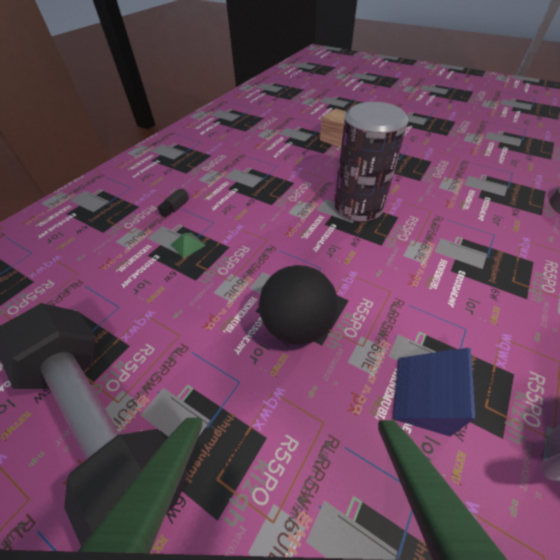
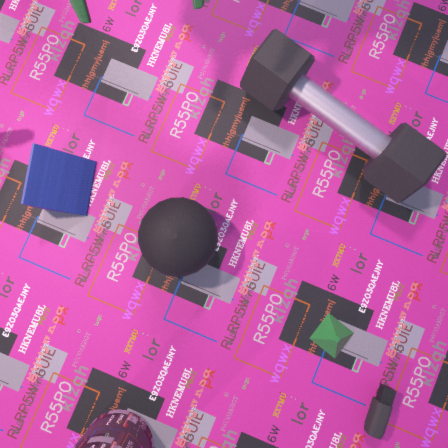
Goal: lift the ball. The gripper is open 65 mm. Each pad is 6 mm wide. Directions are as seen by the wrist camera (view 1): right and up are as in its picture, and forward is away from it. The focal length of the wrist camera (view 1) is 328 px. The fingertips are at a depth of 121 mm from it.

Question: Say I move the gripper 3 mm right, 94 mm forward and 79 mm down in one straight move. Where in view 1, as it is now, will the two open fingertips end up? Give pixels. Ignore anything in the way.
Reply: [240, 480] and [339, 482]

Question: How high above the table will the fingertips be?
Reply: 25 mm

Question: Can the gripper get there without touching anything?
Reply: Yes.
